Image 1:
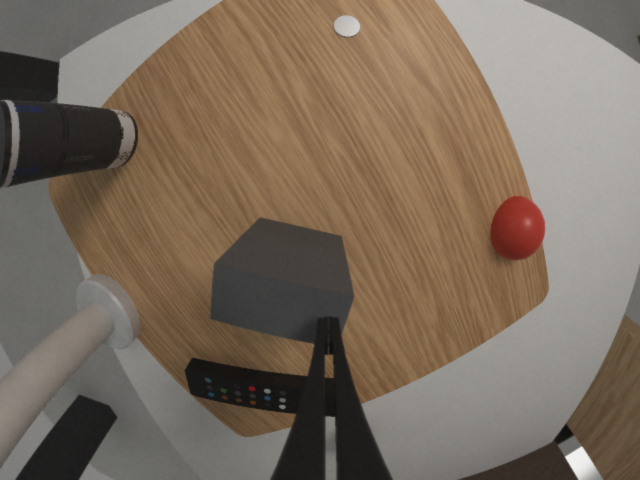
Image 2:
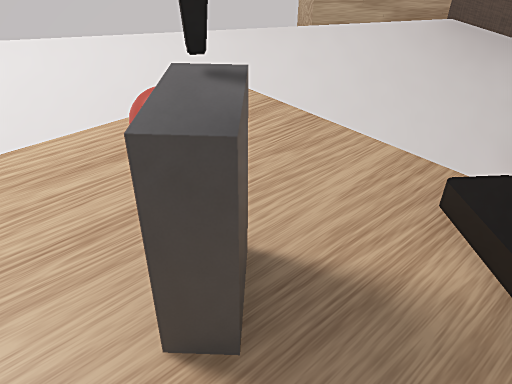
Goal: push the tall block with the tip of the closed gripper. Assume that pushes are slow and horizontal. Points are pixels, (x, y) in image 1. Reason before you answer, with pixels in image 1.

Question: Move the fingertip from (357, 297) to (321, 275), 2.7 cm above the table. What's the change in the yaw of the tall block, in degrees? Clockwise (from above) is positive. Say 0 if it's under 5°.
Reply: Center of mass: (289, 269)
The line of the push goes through the center of mass.
That leaves almost no lever to turn it.
Answer: 0
